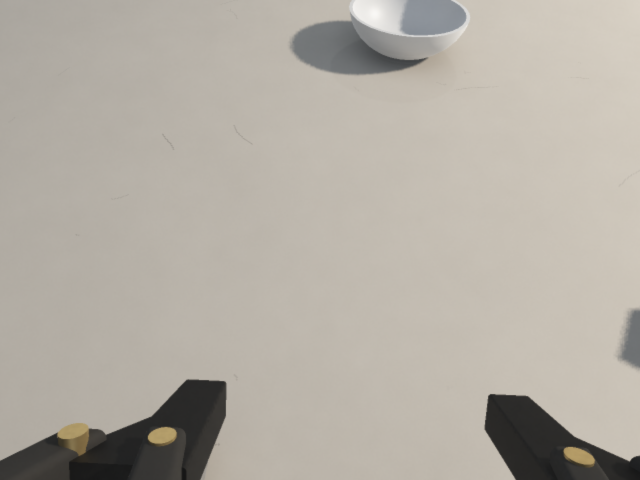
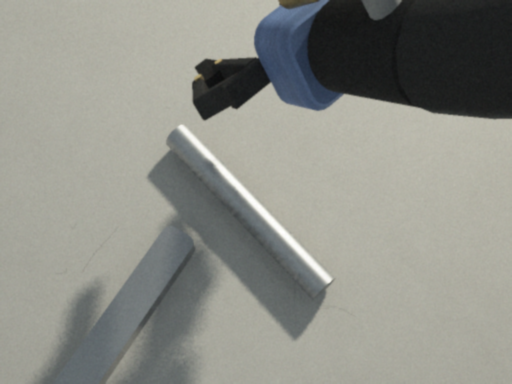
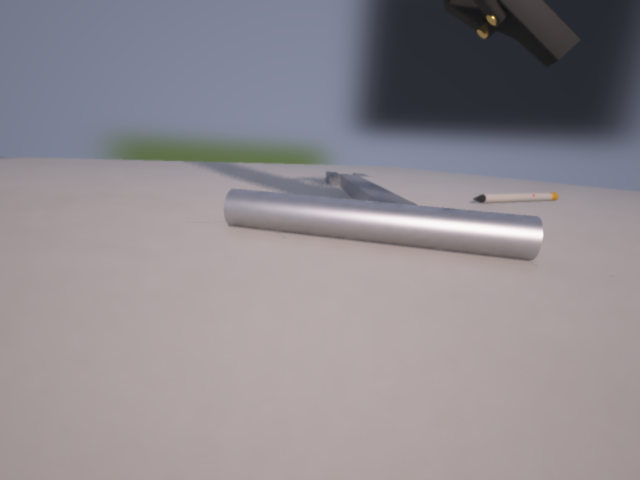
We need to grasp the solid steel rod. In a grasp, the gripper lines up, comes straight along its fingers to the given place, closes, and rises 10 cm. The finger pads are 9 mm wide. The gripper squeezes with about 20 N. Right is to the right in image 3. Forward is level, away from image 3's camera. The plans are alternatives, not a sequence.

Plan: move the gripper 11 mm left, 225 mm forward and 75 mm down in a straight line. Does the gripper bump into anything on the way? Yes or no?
Yes

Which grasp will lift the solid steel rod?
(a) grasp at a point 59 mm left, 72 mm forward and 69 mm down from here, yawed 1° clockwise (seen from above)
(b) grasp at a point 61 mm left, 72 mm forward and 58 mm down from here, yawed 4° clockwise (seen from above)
(a)

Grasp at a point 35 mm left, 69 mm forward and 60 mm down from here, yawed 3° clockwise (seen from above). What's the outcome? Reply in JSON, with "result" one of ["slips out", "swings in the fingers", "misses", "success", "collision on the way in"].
{"result": "slips out"}

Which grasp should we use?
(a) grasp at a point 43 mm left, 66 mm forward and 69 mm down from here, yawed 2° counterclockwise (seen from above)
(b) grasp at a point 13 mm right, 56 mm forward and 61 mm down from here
(a)

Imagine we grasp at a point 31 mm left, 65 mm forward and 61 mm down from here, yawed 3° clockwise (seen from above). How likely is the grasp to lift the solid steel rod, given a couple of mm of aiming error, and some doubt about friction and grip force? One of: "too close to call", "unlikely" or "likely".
too close to call

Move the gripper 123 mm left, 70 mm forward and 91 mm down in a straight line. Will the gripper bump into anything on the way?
Yes
